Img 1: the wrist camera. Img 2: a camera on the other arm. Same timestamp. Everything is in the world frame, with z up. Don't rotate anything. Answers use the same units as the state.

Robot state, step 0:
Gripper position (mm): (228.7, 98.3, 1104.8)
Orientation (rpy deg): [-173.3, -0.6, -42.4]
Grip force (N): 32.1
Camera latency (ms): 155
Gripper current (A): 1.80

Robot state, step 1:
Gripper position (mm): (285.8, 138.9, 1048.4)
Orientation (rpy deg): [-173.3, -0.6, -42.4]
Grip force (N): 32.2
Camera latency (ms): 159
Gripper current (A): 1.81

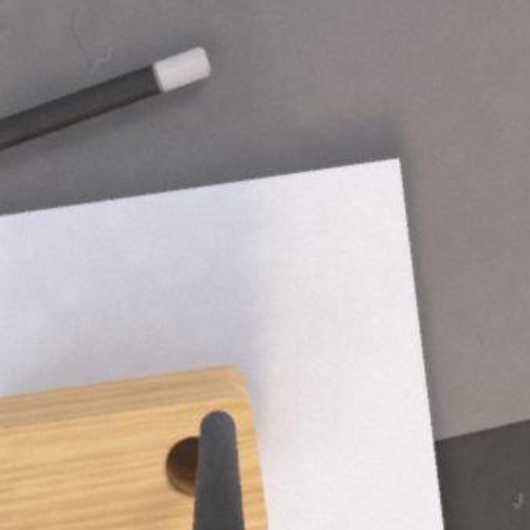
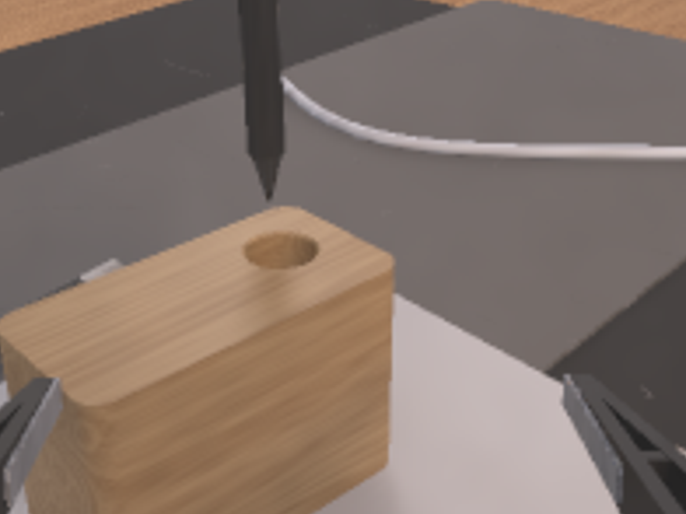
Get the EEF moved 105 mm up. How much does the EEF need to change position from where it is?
(0.0, 0.0, 105.0)

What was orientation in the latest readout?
[-173.3, -0.6, -42.4]
